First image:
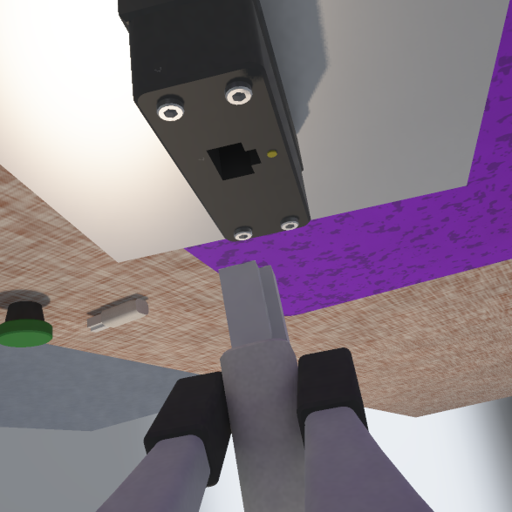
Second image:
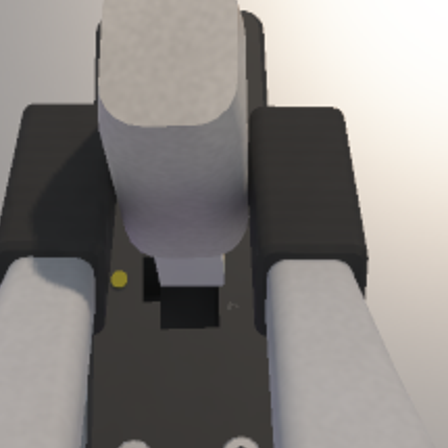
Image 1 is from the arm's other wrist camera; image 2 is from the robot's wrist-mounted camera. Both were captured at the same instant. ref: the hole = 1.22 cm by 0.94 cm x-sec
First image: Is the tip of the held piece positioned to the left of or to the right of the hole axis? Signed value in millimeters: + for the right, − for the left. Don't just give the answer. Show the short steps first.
Tip at [243, 277], hole at [231, 162]
Gap along the axis ≈ 27.4 mm
Pushed straight in, it lands at [226, 151]
Its miss has a component of 3.9 px to the left
Scale that way ≈ 4.94 px/mm
Offset = 3.9 / 4.94 = 0.8 mm
Answer: -0.8
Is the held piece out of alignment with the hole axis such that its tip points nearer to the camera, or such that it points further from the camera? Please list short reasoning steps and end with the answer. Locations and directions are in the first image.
If it were straight, the held piece would be seen about 68° from end-on
It's seen about 64° from end-on
Its rear end leans 68 - 64 = 4° nearer to the camera, so its tip points further from the camera
Answer: further
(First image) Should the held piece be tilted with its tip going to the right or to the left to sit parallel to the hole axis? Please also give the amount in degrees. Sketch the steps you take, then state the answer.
Tip at [243, 277]
30 mm back along its center line: [275, 443]
If it were straight, that would be at [267, 447]
The difference has a component of 8.7 px to the right
At about 6.25 px/mm, that's 8.7 / 6.25 = 1.4 mm
Its rear end leans asin(1.4 / 30) = 3° that way, so its tip points to the left
Answer: right, 3°
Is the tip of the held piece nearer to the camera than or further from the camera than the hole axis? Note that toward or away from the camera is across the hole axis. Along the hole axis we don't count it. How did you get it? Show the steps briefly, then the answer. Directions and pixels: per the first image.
The first image: tip at [243, 277], hole at [231, 162]
The second image: tip at [193, 230], hole at [189, 278]
Let g be the gap along the axis, d the offset away from the first image's camera, and s the offset to the right in the first image
s ≈ -0.8 mm
In the first image it looks 20.7 mm out along the axis: 0.84 g + 0.55 d = 20.7
In the second image it looks 4.8 mm out along the axis: 0.32 g + 0.94 d + 0.12 s = 4.8
Solving: g = 27.3 mm, d = -4.1 mm
Answer: nearer
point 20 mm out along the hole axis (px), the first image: [243, 249]
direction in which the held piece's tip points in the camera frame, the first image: [-0.21, -0.87, 0.44]
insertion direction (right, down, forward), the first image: [-0.16, -0.91, 0.39]
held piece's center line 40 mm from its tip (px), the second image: [173, 79]
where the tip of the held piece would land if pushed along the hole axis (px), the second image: [190, 312]
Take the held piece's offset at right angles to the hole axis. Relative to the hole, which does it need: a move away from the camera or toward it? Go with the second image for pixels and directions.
away
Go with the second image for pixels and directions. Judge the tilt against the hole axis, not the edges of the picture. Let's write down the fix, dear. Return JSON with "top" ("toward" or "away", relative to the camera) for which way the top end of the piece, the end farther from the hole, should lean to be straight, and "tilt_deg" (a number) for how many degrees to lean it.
{"top": "away", "tilt_deg": 3}
